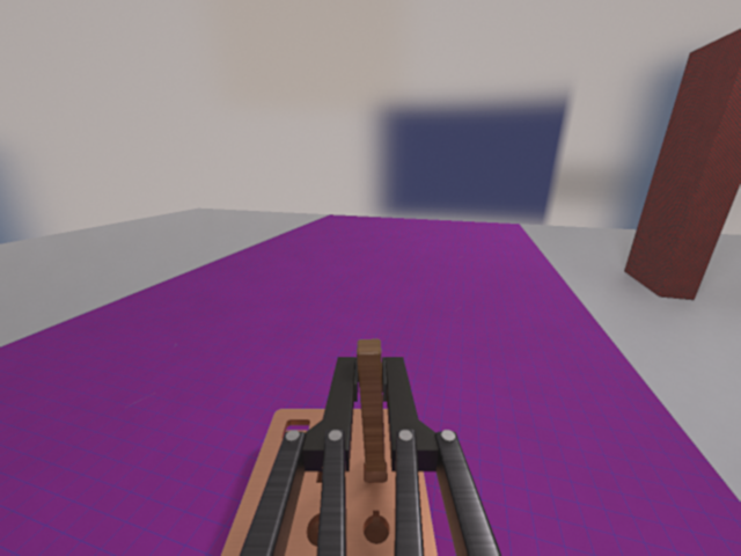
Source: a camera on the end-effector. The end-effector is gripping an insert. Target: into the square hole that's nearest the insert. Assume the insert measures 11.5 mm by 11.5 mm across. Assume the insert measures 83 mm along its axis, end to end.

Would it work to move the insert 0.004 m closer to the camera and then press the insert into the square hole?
No. Tilt the insert's rear end 2.4° right and 3.6° farther from the camera, pivoting on its tip. Then make that move, and push it straight in.
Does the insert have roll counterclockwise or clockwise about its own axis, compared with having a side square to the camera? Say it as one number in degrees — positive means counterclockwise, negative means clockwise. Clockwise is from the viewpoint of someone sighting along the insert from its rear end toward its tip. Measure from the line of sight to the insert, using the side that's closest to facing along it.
-2.1
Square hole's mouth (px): [375, 471]
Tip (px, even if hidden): [375, 462]
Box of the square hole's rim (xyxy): [363, 460, 387, 482]
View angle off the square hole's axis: 37.8°
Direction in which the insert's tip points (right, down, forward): [0.04, 0.91, 0.41]
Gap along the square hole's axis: 0.002 m
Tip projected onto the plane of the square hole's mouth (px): [375, 464]
